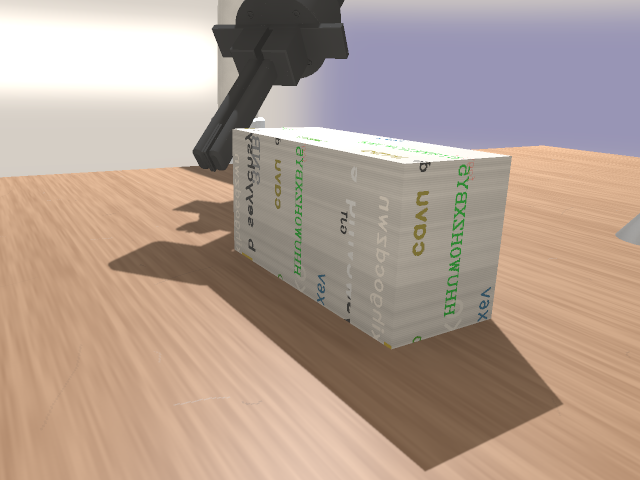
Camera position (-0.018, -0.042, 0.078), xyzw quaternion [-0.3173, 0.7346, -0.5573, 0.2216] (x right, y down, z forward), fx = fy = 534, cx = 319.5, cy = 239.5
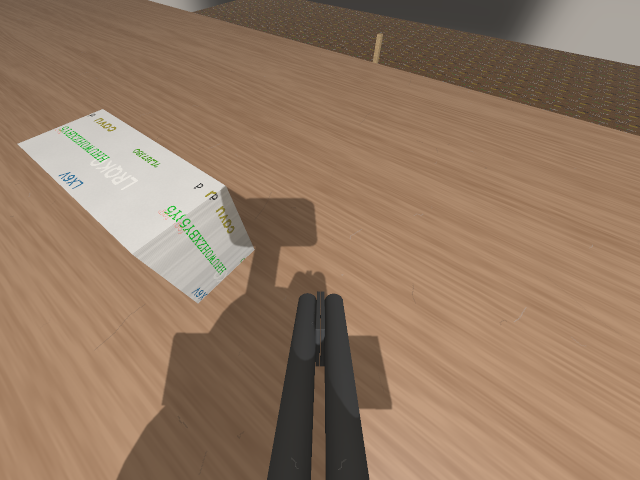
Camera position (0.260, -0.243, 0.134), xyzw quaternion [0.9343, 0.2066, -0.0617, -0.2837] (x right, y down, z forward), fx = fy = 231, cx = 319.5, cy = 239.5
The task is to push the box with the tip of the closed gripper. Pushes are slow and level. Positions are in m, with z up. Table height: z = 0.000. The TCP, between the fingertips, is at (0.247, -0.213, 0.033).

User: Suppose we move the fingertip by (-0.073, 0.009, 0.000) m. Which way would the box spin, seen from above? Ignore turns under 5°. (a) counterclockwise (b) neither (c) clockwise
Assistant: b

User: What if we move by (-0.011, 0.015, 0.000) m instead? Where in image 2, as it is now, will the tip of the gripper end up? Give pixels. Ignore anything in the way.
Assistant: (313, 268)

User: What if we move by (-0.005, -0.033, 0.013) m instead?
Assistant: (263, 380)

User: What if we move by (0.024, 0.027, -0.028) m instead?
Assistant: (378, 296)

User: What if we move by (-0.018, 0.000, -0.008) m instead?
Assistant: (287, 297)

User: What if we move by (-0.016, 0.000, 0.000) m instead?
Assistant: (288, 292)
